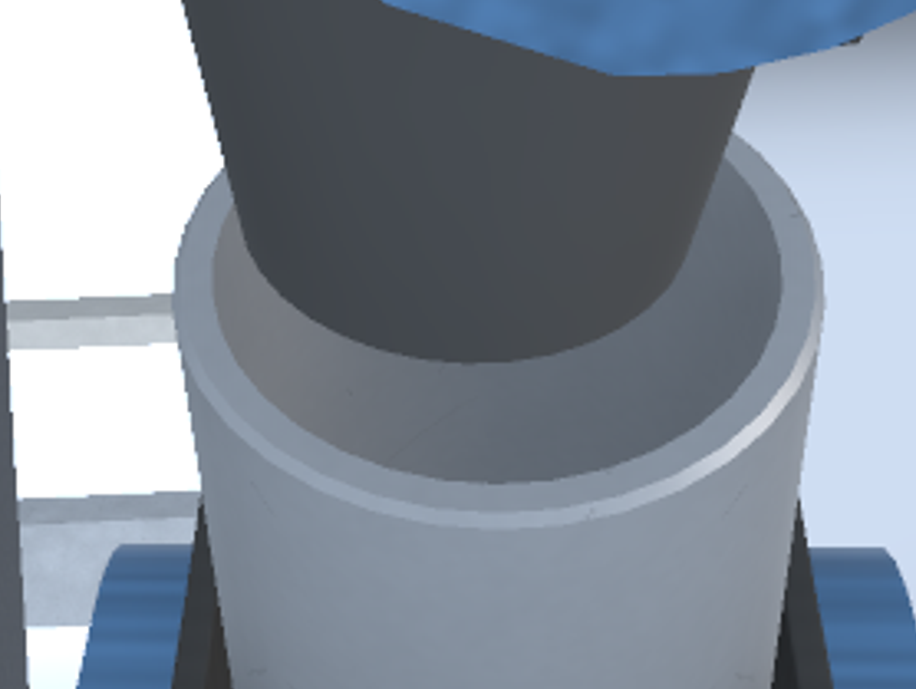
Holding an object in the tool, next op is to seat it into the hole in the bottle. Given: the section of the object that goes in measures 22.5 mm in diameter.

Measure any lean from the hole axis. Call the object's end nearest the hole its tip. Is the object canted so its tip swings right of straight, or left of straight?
Left
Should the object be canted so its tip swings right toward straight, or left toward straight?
Right
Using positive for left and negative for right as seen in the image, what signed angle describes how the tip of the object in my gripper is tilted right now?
3°
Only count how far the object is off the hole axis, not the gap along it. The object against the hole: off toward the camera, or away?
toward the camera
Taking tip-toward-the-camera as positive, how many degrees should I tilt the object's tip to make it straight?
-3 degrees
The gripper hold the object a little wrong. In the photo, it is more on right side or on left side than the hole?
Left side
